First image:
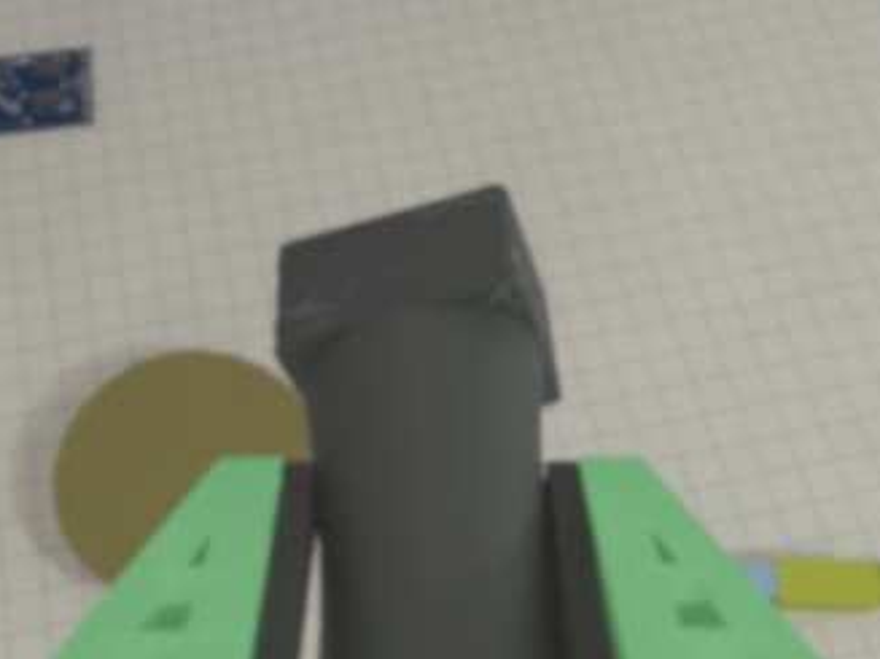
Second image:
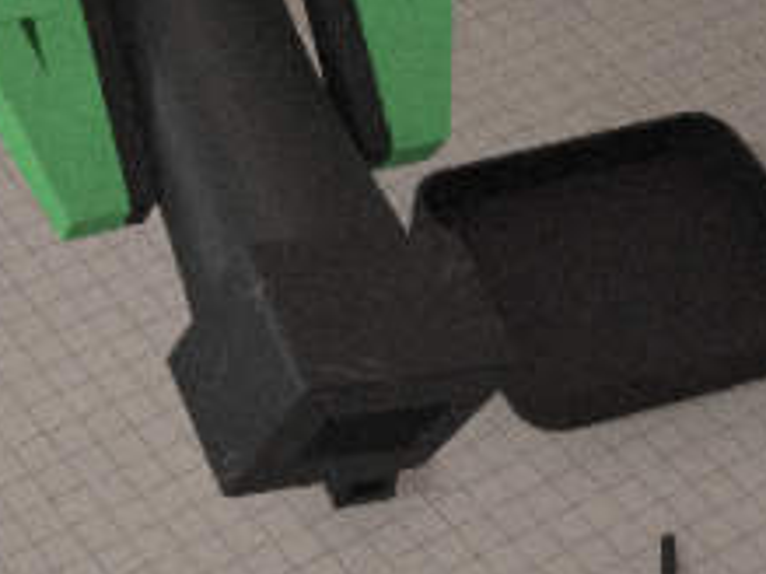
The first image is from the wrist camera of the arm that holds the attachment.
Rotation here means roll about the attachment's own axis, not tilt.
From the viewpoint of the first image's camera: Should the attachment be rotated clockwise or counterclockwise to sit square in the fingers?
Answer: clockwise
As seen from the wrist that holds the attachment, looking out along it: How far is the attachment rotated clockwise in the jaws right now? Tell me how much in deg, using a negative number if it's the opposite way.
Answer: -18
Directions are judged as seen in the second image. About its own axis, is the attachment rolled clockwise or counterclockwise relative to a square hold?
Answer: clockwise
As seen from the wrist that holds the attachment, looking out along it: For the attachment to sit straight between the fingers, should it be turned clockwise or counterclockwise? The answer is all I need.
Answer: clockwise
